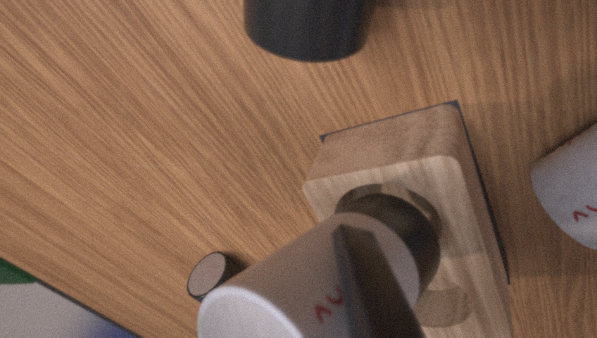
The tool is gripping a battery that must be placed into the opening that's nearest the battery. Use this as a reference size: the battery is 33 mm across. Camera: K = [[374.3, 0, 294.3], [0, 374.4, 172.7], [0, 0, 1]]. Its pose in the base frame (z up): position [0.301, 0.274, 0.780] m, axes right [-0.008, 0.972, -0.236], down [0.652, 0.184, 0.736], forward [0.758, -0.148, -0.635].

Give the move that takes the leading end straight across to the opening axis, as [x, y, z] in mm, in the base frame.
[2.5, -1.2, 0.3]

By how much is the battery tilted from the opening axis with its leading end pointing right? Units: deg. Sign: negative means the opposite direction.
19

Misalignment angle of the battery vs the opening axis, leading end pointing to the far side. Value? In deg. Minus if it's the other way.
20

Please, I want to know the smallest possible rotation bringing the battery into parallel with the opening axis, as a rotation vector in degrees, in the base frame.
[-20, 18, -1]

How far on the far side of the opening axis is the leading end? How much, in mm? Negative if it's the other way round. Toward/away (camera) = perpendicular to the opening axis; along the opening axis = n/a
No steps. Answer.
-2.4

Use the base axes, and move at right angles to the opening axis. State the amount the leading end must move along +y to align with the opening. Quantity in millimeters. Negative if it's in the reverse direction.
-1.2

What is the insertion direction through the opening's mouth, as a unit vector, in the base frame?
[0.15, 0.09, -0.99]
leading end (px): [386, 243]
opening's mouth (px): [385, 224]
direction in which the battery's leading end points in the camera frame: [0.59, -0.24, 0.77]
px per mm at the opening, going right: 3.1
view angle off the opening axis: 46 degrees
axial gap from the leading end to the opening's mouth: 10.4 mm
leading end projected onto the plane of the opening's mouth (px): [390, 220]
